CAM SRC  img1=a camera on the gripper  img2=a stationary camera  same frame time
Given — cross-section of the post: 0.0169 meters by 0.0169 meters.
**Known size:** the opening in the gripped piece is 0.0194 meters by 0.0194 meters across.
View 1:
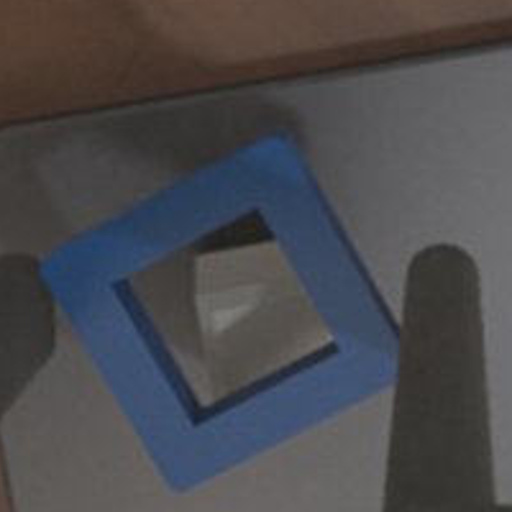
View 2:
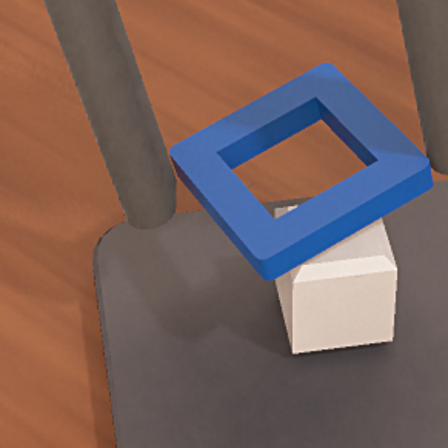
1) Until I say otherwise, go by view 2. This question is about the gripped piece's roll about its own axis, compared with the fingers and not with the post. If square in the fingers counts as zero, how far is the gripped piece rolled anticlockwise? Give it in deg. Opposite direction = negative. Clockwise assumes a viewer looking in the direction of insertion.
27
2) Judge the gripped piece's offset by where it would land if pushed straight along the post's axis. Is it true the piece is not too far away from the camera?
No
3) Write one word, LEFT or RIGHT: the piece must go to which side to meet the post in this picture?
RIGHT
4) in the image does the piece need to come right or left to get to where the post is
right
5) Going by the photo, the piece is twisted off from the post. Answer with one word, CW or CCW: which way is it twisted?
CCW
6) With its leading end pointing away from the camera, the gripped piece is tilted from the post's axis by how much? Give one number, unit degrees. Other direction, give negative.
2
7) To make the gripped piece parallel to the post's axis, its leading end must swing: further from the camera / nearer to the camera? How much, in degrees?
2° nearer
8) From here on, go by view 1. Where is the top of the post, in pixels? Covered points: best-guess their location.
(275, 352)
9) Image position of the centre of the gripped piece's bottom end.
(233, 302)
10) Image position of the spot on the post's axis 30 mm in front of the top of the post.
(293, 459)
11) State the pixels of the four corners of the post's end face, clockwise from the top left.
(212, 312), (320, 290), (336, 392), (230, 414)
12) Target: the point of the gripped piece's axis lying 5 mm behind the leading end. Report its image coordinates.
(226, 317)
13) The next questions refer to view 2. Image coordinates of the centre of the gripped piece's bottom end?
(302, 178)
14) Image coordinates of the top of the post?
(335, 230)
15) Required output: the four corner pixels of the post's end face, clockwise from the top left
(287, 206), (366, 197), (384, 255), (302, 265)
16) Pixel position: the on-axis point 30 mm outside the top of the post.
(339, 91)
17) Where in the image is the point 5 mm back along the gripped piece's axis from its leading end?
(296, 157)
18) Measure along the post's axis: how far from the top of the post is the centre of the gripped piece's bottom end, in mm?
4.0 mm
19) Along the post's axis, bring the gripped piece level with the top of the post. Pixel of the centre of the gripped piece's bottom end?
(301, 196)
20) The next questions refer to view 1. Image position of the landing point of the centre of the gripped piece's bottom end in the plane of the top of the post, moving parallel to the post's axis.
(232, 291)
